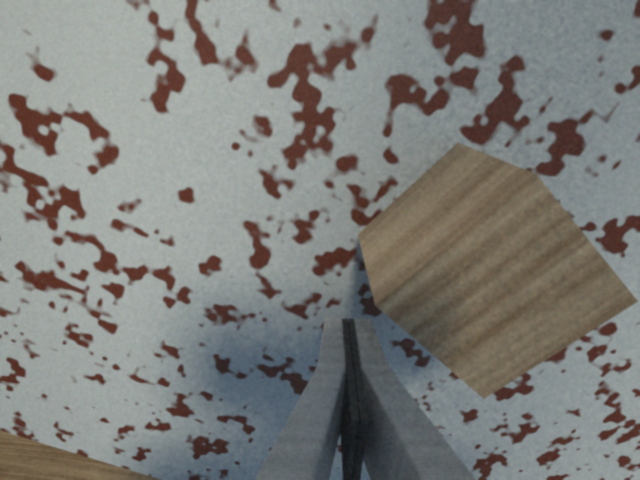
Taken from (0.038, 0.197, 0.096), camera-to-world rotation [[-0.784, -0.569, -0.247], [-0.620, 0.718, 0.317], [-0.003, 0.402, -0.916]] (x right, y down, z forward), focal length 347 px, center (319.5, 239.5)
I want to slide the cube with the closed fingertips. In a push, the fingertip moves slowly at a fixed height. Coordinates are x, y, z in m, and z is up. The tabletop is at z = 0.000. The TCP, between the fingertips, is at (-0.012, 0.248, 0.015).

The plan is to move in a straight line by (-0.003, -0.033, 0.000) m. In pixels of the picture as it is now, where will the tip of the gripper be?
(433, 281)

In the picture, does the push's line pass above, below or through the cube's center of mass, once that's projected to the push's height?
Through it

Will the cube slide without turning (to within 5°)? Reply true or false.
true
